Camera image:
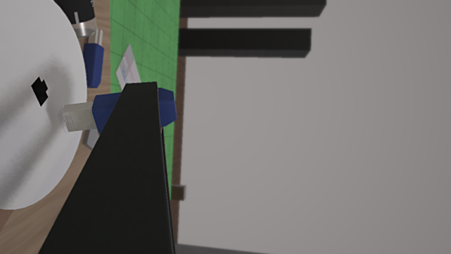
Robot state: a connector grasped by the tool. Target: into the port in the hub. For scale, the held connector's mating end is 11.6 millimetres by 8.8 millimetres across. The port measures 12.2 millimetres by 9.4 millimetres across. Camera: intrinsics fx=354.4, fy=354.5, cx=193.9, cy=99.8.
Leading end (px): (66,118)
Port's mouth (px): (39,91)
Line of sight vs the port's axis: 56°
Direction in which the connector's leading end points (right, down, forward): [-0.99, 0.12, -0.02]

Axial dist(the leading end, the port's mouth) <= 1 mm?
No
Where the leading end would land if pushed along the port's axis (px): (52,117)

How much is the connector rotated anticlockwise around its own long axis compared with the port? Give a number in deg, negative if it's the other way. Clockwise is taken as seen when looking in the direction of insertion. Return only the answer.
-5

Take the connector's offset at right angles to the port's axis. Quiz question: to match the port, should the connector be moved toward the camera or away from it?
Toward it

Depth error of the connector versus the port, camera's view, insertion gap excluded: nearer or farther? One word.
farther

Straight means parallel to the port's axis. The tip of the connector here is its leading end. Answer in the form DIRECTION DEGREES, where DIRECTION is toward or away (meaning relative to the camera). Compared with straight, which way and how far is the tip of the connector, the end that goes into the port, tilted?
toward 12

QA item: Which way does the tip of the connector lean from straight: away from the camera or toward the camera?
The tip leans 12° toward the camera.

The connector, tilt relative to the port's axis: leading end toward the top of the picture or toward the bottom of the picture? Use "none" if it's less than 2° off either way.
Down

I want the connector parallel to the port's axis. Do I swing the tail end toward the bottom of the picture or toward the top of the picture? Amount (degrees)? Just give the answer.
9° down
